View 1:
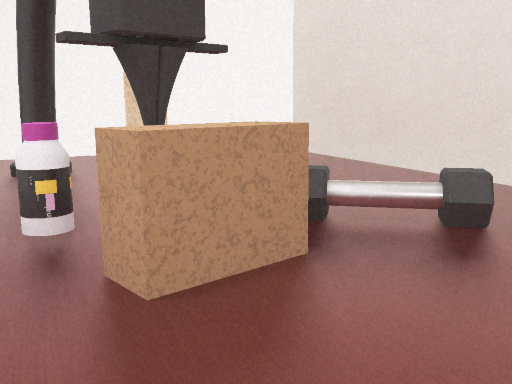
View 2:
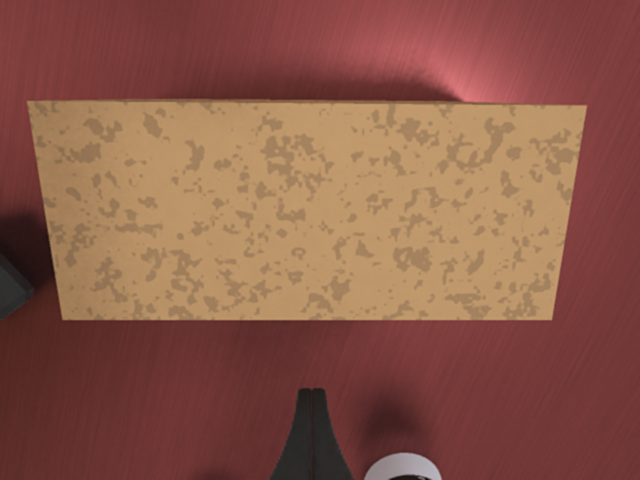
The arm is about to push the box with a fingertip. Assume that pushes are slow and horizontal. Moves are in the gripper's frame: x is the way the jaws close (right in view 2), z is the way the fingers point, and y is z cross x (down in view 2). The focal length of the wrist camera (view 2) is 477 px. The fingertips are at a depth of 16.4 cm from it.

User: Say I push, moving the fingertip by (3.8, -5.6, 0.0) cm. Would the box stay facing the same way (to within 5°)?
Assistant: No

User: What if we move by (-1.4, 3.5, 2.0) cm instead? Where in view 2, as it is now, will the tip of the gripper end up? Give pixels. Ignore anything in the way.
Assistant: (276, 438)

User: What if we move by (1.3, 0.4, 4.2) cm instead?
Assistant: (340, 342)
